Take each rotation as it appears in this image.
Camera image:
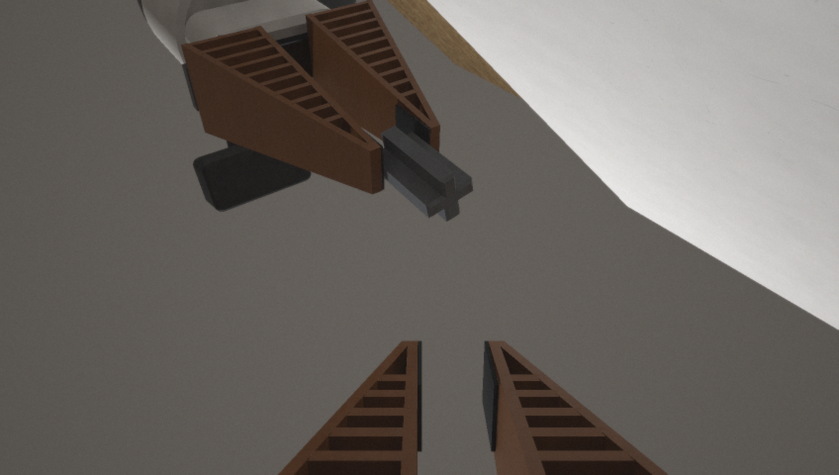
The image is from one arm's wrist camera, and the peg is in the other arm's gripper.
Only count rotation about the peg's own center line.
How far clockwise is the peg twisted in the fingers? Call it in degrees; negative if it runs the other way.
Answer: -11
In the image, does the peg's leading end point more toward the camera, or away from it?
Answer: Toward
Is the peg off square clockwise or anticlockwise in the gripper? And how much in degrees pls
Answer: 11° anticlockwise
